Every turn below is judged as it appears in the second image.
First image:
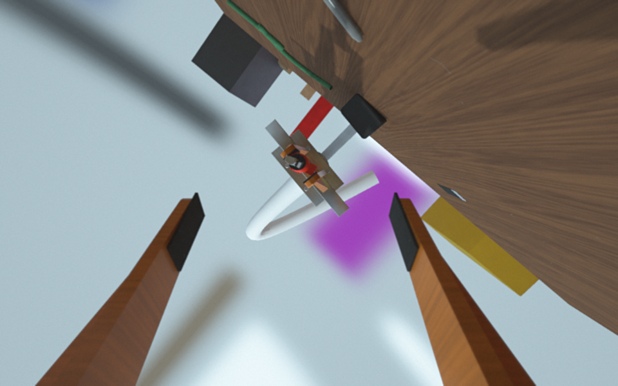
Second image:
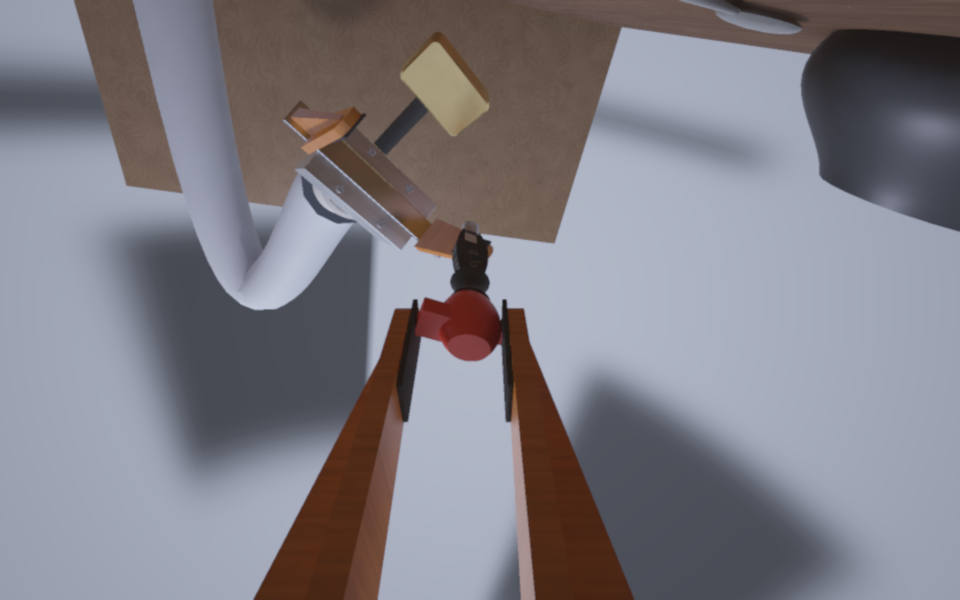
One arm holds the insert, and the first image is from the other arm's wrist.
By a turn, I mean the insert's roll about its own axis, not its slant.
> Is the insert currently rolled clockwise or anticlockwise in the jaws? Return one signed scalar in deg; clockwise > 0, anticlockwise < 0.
+21
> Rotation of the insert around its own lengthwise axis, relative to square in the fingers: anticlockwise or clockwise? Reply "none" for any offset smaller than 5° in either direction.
Clockwise
